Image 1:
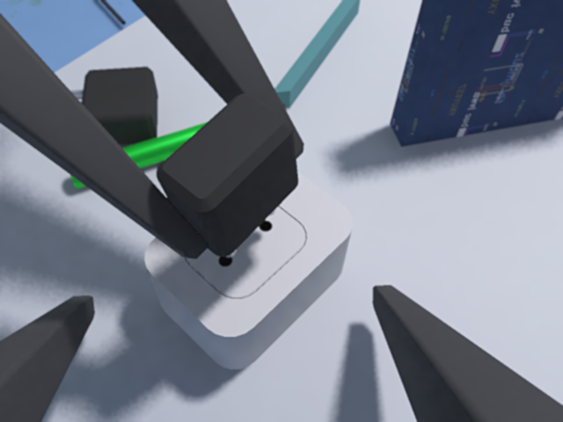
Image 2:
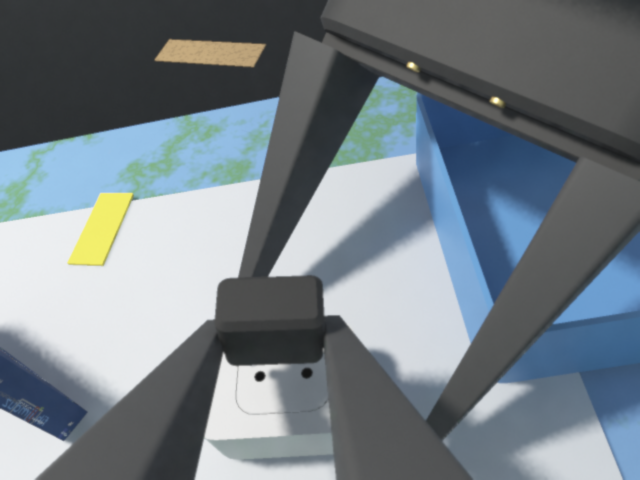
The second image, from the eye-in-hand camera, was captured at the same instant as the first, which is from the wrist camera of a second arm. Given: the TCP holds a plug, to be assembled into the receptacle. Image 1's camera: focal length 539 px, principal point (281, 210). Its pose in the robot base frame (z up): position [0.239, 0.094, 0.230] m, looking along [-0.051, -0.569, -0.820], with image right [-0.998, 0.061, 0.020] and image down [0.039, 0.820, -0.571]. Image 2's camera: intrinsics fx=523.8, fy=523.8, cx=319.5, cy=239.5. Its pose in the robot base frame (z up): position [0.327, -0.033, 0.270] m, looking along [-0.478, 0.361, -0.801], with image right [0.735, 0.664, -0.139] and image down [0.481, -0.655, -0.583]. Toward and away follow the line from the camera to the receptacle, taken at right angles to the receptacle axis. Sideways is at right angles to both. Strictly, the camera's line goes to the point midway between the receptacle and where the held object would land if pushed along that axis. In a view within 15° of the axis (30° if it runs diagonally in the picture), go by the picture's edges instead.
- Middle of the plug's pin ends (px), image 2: (277, 361)
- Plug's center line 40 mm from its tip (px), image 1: (229, 162)
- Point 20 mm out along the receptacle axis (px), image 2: (272, 354)
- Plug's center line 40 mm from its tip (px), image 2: (271, 311)
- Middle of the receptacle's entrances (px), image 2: (283, 374)
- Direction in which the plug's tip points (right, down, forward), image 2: [-0.01, 0.59, 0.80]
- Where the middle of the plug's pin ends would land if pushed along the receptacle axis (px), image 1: (250, 245)
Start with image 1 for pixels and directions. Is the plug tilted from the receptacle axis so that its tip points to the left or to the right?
Right
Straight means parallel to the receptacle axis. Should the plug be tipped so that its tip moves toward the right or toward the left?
Its tip should move toward the left.
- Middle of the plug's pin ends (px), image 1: (249, 230)
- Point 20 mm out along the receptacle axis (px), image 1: (243, 209)
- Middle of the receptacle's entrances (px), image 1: (246, 242)
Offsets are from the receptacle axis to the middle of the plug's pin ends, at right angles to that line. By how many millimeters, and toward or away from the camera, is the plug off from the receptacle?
1 mm toward the camera.
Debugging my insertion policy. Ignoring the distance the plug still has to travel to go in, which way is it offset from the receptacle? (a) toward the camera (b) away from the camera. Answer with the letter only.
a
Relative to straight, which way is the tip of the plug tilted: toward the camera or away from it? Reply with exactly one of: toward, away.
away
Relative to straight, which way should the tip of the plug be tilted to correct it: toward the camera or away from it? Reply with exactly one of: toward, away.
toward
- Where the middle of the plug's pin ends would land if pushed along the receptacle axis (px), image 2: (282, 370)
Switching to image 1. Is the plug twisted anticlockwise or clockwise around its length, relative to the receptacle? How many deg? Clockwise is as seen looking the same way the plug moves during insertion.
Anticlockwise, 2°
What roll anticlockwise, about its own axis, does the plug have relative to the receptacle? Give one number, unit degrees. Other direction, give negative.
2
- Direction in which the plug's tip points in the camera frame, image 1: [0.08, 0.47, 0.88]
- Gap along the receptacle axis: 0.9 cm
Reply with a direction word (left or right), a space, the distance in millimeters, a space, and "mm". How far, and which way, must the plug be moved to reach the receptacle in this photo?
left 2 mm
